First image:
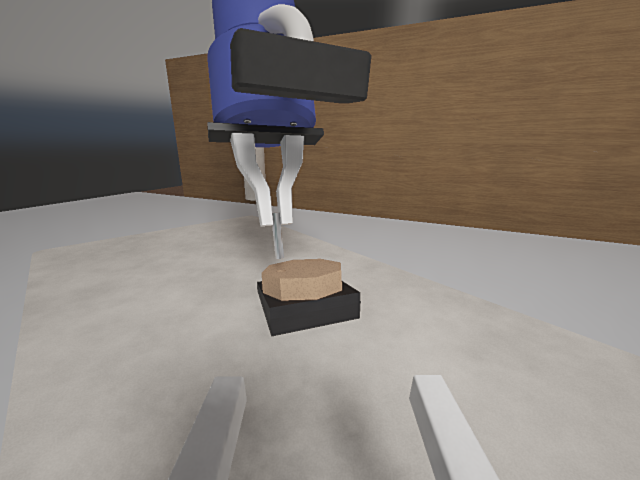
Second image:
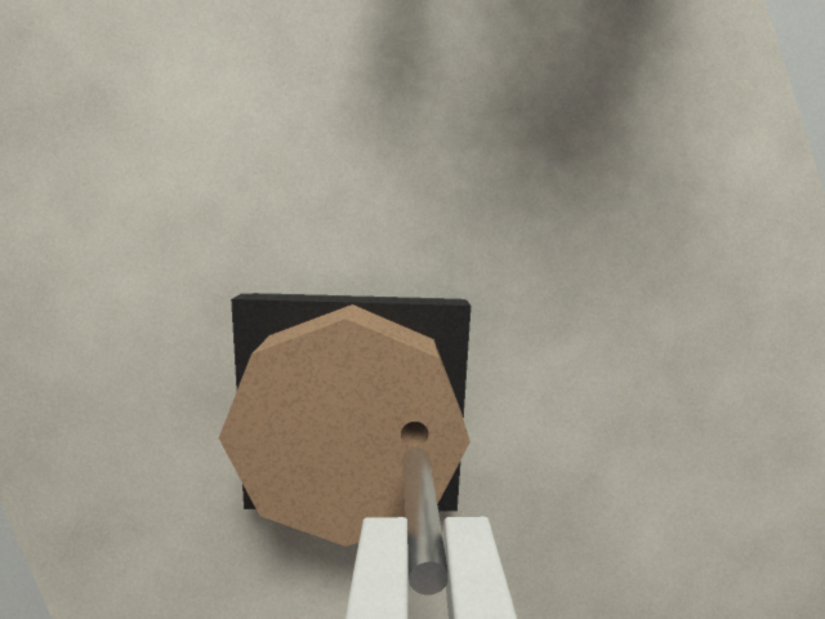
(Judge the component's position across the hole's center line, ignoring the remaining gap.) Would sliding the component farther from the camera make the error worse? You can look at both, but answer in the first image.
Yes
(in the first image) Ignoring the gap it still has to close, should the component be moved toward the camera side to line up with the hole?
Yes
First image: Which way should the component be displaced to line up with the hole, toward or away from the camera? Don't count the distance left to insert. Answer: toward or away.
toward
